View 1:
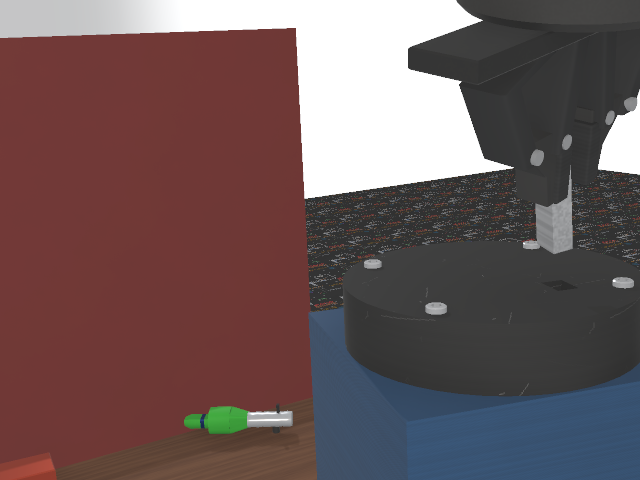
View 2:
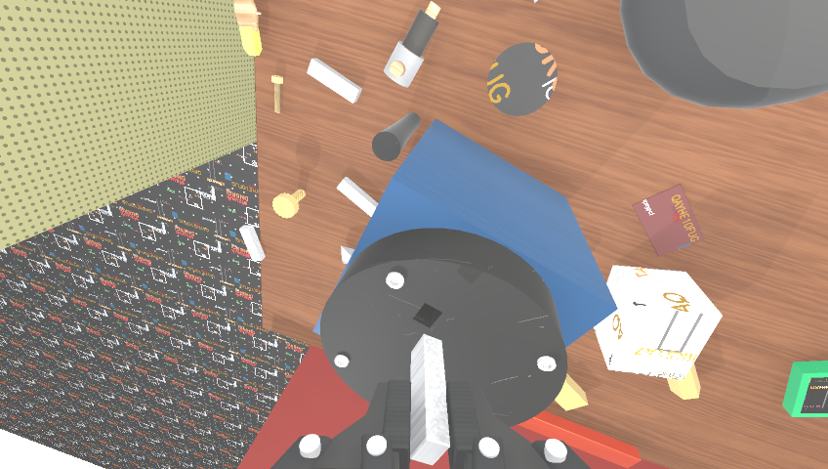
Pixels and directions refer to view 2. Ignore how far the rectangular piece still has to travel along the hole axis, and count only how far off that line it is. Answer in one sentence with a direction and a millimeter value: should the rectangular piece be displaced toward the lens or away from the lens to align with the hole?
It should be displaced 0.7 mm toward the lens.
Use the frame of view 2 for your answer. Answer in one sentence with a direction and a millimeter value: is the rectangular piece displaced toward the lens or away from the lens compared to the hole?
It is displaced 0.7 mm away from the lens.
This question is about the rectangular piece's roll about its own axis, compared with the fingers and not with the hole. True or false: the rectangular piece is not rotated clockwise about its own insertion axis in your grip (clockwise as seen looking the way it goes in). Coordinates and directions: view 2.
False
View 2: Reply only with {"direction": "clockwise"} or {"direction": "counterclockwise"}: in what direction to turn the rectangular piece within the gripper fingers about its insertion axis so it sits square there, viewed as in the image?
{"direction": "counterclockwise"}
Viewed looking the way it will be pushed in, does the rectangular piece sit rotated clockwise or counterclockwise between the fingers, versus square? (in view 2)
clockwise
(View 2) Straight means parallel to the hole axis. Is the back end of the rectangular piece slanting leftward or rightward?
It slants rightward.
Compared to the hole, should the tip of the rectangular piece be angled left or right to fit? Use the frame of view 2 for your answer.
Right.
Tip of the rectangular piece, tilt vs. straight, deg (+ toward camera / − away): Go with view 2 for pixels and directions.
-5°
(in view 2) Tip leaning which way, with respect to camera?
Away from the camera.
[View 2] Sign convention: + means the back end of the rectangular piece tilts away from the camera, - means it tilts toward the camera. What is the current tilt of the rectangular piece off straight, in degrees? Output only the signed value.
-5
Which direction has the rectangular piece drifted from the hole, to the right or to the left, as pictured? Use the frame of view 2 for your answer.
It has drifted to the right.
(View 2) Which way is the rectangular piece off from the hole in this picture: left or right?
right
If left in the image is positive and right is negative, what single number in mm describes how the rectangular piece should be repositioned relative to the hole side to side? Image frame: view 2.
+2.1 mm
